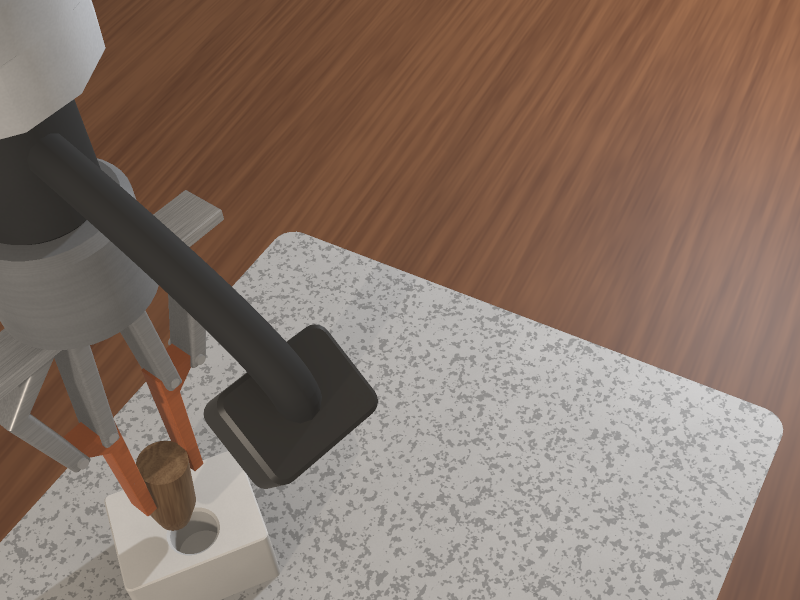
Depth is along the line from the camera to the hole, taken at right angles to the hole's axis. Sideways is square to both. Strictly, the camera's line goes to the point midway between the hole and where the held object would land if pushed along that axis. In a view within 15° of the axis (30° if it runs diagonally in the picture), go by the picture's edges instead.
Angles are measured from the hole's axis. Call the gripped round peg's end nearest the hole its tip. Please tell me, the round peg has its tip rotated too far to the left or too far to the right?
Too far to the left.
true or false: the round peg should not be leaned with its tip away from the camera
true
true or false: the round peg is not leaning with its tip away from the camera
false
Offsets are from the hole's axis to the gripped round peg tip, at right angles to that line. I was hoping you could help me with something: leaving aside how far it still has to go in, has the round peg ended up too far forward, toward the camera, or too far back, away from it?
back
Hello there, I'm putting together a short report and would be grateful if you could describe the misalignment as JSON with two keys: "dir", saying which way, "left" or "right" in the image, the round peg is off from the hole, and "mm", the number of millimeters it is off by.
{"dir": "left", "mm": 5.0}
